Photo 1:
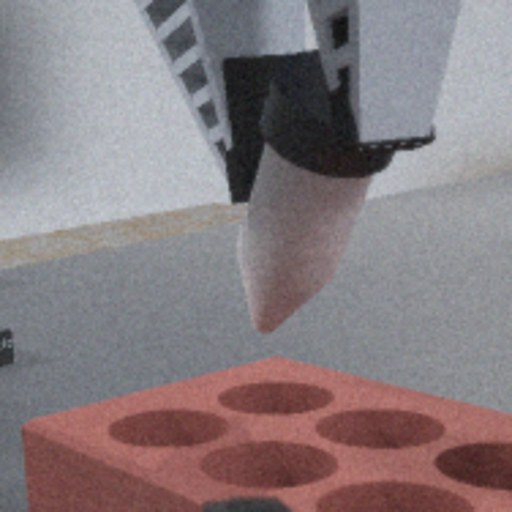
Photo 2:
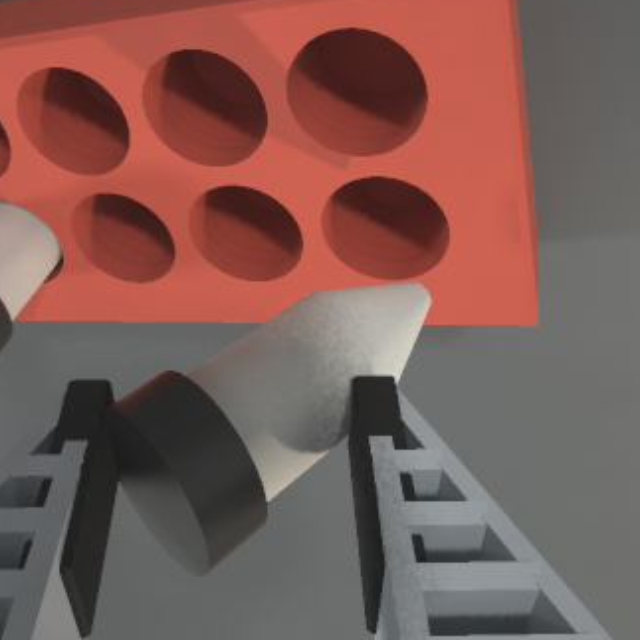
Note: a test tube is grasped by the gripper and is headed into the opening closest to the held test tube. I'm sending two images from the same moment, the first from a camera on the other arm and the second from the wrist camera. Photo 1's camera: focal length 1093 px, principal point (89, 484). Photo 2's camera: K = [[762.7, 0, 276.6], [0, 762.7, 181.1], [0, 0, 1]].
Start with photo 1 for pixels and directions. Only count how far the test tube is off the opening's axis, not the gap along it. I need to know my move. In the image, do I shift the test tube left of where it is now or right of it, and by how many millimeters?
Right of it, 2.3 mm

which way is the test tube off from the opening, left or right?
left

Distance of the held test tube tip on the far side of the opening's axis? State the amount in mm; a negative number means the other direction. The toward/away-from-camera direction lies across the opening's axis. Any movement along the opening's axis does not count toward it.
+8.0

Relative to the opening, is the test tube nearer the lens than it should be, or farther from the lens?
Farther

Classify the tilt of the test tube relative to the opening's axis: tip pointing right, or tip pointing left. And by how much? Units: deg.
15 deg left

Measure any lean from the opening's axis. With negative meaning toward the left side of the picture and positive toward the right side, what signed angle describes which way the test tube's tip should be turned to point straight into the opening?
+15°

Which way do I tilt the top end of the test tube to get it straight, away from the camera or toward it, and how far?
Away from the camera, 29 degrees

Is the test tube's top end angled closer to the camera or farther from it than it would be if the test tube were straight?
It's angled closer to the camera.
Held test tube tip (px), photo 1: (263, 324)
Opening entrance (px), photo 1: (275, 397)
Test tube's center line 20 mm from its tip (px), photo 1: (289, 248)
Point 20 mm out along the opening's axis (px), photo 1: (275, 299)
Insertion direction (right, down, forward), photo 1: [0.06, 0.93, 0.36]
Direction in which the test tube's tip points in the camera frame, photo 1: [-0.13, 0.62, 0.77]
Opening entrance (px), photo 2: (384, 230)
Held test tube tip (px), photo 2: (419, 295)
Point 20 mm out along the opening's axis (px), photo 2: (364, 305)
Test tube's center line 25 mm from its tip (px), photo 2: (312, 373)
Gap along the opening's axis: 13.3 mm
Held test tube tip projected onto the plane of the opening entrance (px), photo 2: (428, 246)
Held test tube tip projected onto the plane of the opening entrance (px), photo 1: (264, 386)

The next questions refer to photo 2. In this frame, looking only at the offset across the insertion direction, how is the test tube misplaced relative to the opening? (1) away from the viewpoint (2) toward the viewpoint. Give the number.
1

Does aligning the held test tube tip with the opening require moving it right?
No

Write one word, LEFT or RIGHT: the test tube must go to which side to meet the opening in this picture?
LEFT
